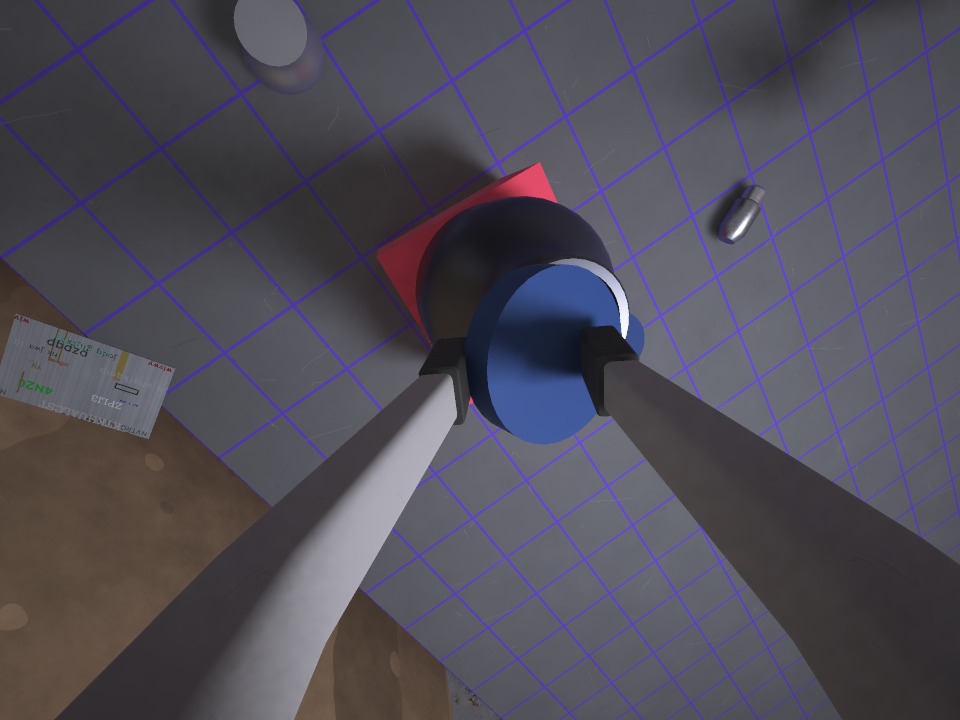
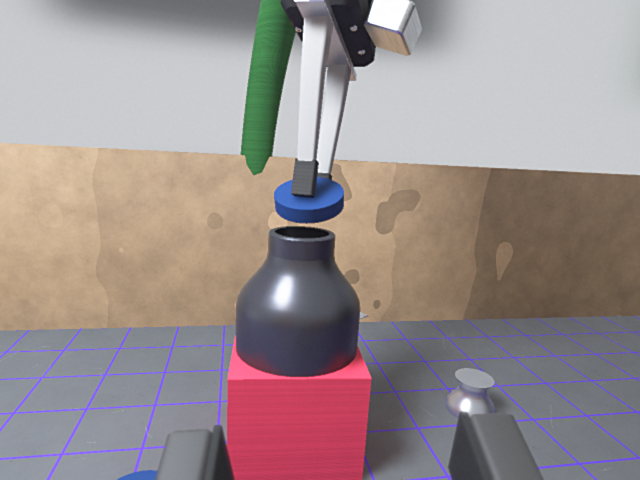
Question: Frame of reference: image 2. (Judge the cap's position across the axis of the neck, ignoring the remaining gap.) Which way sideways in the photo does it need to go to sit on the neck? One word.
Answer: left
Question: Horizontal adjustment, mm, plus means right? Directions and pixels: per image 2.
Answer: -4 mm
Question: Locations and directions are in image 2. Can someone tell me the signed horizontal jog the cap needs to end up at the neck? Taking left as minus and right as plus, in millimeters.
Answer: -4 mm
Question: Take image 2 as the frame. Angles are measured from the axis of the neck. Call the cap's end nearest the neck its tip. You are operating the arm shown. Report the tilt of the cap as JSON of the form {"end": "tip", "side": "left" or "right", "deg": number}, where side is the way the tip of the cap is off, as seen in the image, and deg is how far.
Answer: {"end": "tip", "side": "right", "deg": 5}
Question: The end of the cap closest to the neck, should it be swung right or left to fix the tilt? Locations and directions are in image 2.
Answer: It should be swung left.
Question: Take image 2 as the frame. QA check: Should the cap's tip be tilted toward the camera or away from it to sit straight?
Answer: The tip should be tilted 21° toward the camera.
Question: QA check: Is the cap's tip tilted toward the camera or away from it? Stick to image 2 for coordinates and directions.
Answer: The tip is tilted 21° away from the camera.
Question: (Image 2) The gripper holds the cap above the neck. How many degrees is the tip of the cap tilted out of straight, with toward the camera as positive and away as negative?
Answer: -21°
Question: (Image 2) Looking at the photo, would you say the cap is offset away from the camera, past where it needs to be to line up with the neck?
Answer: Yes
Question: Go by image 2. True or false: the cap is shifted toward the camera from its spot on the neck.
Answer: False
